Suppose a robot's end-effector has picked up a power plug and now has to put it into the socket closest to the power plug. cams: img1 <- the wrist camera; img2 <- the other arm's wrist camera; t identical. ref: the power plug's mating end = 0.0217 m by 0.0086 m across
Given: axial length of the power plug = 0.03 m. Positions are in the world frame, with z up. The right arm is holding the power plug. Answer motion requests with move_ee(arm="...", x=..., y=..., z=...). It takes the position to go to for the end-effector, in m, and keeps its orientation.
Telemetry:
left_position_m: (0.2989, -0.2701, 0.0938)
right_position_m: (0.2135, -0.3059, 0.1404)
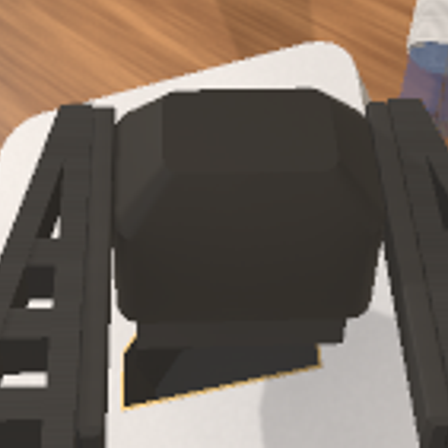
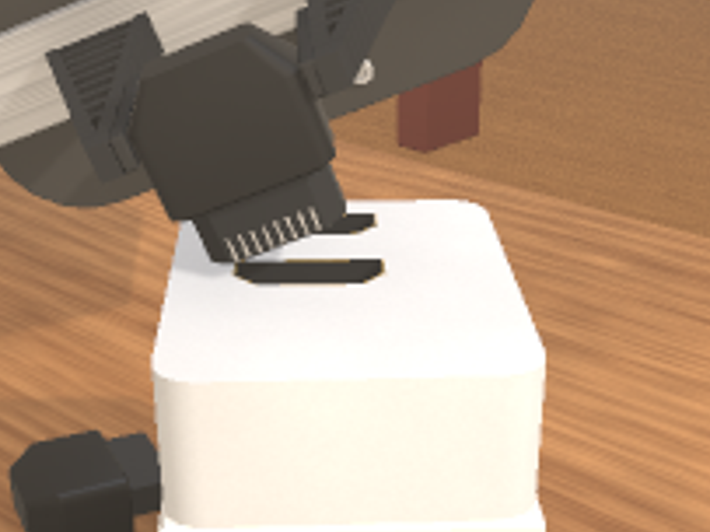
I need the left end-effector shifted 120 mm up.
move_ee(arm="left", x=0.2989, y=-0.2701, z=0.2138)
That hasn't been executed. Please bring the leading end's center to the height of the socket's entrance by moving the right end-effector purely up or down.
move_ee(arm="right", x=0.2135, y=-0.3059, z=0.1345)
